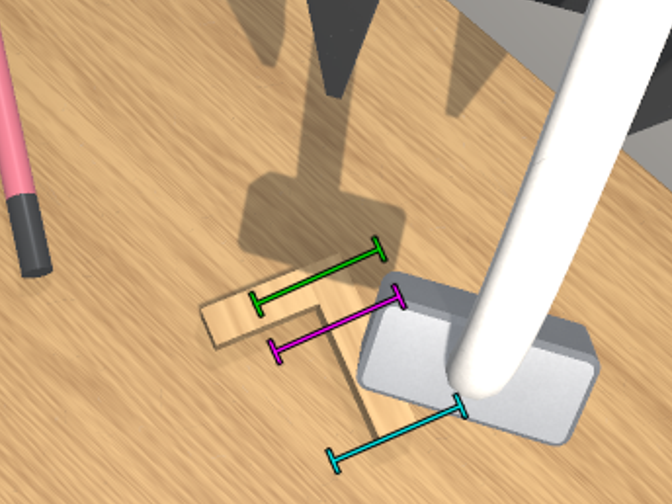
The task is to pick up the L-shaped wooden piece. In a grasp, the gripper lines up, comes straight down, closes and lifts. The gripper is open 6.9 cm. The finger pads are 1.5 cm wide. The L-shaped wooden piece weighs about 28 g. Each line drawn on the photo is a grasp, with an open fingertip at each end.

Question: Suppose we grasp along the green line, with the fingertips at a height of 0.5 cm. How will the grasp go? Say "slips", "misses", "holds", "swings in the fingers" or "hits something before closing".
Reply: hits something before closing
